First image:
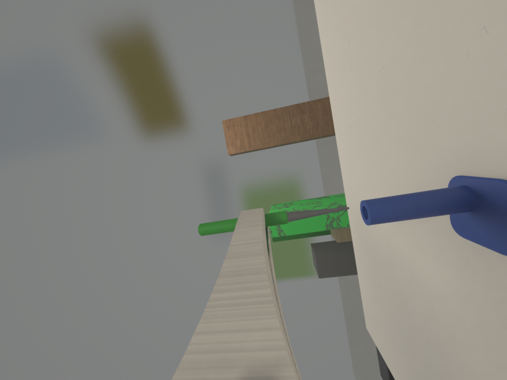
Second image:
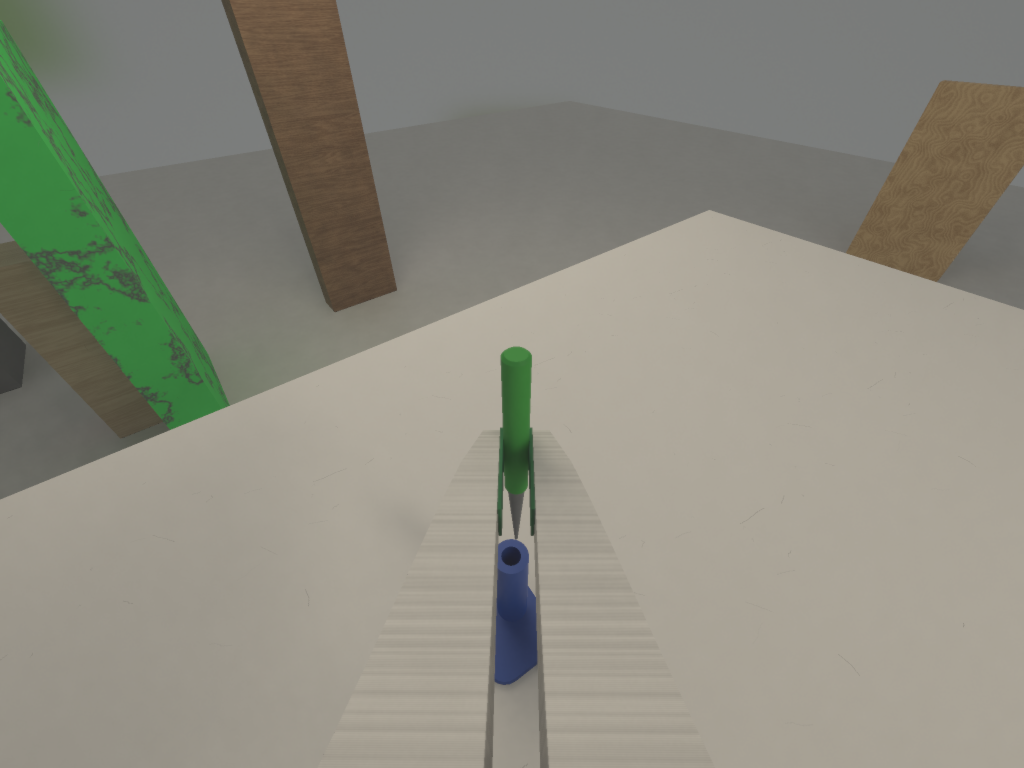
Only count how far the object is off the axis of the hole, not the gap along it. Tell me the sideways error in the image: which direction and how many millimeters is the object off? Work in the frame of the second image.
Right, 2.5 mm
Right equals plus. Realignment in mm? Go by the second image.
-2.5 mm
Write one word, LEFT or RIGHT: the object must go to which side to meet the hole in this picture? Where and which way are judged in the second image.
LEFT
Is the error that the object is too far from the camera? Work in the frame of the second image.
Yes
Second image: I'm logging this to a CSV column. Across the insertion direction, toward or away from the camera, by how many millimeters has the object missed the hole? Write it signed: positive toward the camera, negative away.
-4.1
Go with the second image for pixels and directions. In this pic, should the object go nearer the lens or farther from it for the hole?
Nearer
